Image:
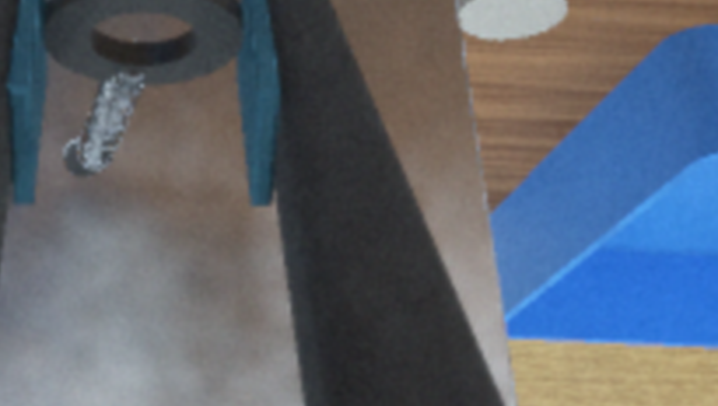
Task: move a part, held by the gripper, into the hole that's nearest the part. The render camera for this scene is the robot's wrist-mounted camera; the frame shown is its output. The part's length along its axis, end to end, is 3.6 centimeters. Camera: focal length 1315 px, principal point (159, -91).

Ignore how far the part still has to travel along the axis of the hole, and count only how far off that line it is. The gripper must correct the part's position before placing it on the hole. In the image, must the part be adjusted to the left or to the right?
To the left
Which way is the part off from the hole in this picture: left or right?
right
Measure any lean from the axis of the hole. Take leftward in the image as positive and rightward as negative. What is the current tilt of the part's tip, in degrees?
8°
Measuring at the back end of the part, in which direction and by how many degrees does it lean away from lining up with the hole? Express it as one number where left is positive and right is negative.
-8°
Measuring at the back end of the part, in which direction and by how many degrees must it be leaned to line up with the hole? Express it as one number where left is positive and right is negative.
+8°
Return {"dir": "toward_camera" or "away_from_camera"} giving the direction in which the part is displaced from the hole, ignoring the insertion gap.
{"dir": "toward_camera"}
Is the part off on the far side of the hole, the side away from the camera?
No
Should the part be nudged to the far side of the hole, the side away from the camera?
Yes
